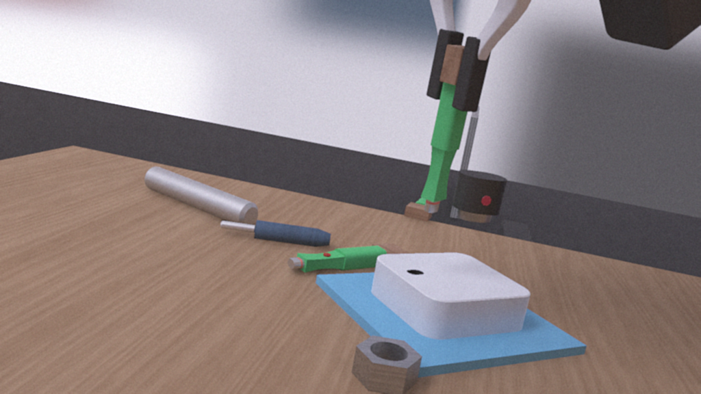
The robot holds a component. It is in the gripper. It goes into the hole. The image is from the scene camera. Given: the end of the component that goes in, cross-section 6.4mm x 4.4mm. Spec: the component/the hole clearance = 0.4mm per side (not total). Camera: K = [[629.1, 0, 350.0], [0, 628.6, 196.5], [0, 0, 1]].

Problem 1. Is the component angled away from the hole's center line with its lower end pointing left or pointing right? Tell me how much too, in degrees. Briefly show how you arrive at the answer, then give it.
Lower end at (430, 210)
30 mm back along its center line: (446, 139)
If it were straight, that would be at (445, 137)
The difference has a component of 1.4 px right
At about 2.59 px/mm, that's 1.4 / 2.59 = 0.5 mm
Its back end leans asin(0.5 / 30) = 1° that way, so its lower end points left
=> 1° left

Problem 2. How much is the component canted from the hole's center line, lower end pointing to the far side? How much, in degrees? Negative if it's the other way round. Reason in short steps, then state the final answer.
If it were straight, the component would be seen about 76° from end-on
It's seen about 71° from end-on
Its back end leans 76 - 71 = 5° to the near side, so its lower end points to the far side
=> 5
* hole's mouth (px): (415, 272)
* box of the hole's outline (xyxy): [407, 269, 423, 274]
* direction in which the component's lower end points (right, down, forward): [-0.16, 0.93, 0.33]
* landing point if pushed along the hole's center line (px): (418, 272)
